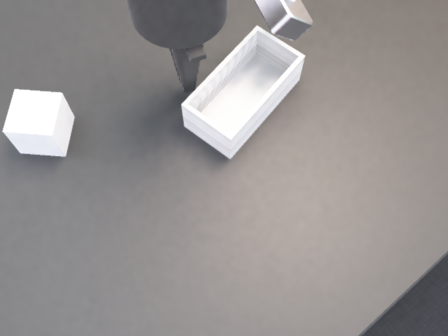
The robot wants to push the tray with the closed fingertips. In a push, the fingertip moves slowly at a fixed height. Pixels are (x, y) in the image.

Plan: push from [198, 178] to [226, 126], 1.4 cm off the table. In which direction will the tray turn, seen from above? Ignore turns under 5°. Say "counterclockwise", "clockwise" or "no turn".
no turn

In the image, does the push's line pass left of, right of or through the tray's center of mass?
Through it

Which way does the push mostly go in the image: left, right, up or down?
up
